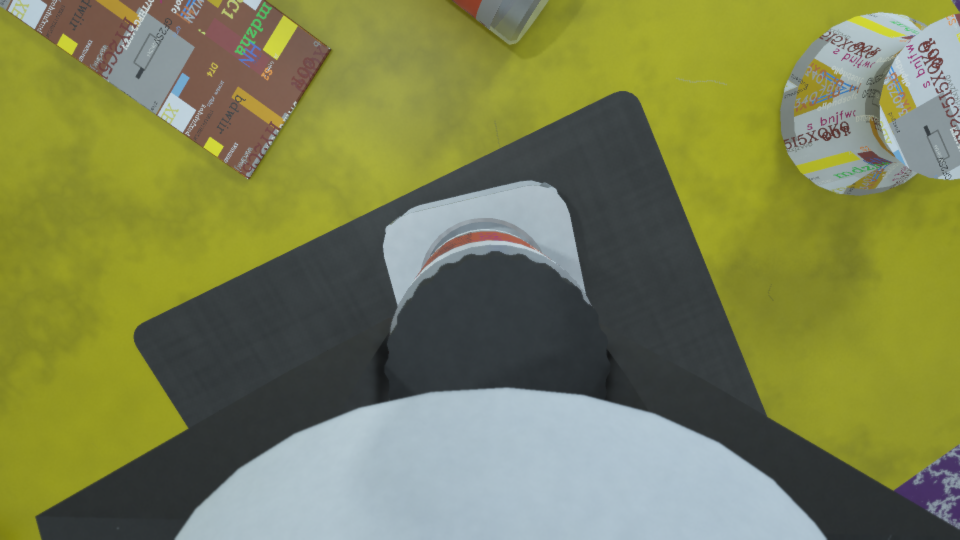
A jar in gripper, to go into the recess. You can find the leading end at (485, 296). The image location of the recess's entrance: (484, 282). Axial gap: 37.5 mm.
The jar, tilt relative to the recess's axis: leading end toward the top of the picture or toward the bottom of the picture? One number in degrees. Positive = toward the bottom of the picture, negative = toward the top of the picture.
6
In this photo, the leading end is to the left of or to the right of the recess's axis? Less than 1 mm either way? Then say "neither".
neither
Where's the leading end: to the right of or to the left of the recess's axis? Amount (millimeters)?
0.6 mm right
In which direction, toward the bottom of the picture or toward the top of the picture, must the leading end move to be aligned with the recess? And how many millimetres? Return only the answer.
3.7 mm down
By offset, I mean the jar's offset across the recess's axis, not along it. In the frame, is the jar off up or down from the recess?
up
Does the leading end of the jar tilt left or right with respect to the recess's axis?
left
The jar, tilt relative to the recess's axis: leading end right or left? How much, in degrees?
2 deg left
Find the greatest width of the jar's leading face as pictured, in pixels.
124
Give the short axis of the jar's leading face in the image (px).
122
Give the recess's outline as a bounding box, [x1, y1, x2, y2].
[424, 222, 544, 339]
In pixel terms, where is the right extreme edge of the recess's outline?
(544, 282)
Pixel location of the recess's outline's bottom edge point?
(484, 339)
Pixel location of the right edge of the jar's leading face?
(547, 296)
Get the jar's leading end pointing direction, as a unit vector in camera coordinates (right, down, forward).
[-0.02, -0.12, 0.99]
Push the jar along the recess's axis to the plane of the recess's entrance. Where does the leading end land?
(485, 273)
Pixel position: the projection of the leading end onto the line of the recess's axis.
(483, 306)
